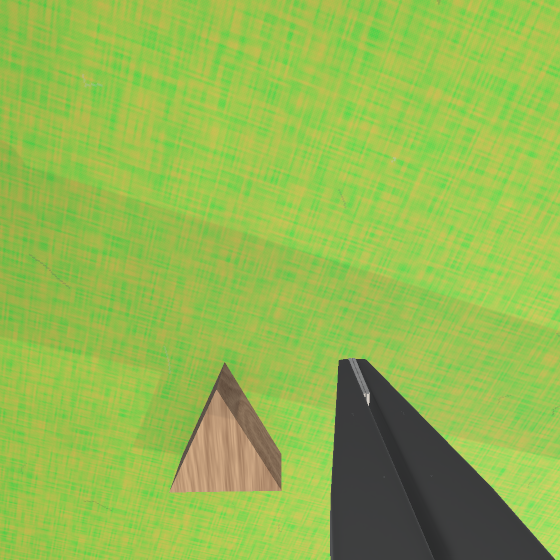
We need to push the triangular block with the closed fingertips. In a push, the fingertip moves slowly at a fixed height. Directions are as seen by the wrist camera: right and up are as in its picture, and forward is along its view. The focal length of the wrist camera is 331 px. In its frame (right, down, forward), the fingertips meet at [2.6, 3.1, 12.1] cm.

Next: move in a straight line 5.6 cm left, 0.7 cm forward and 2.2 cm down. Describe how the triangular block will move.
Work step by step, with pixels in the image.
The push goes from [351, 364] to [202, 417].
In the image, it goes mostly left.
The center of mass is at [226, 441]. Projected to the push's height, it's at [224, 451].
The push's line passes above the center of mass.
Pushing left, above the center of mass, turns it counterclockwise.
Answer: It slides, and turns counterclockwise by about 35° (seen from above).

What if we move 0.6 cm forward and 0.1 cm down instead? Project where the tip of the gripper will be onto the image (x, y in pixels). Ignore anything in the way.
[347, 363]
